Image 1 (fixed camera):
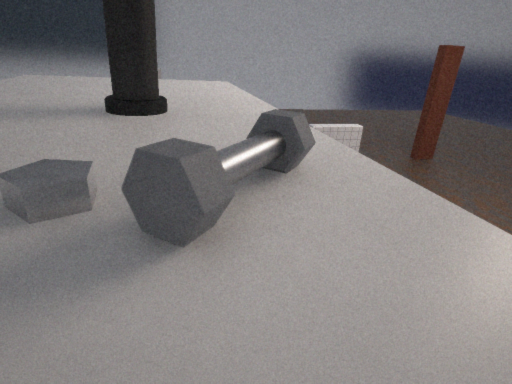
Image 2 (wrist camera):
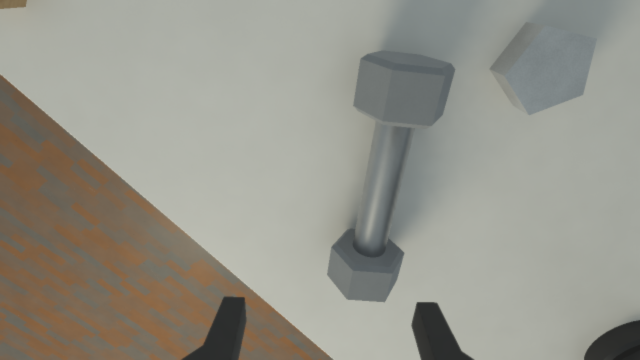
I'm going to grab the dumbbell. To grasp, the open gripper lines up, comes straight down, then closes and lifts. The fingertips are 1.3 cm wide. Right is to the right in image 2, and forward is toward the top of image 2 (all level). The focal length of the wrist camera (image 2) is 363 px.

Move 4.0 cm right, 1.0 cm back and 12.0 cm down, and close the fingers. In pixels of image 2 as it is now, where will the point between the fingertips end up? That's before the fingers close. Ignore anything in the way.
(383, 180)

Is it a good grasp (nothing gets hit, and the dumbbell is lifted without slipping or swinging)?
Yes.

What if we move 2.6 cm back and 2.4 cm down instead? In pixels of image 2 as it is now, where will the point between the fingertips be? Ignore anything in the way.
(327, 311)

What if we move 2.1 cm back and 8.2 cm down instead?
(324, 227)
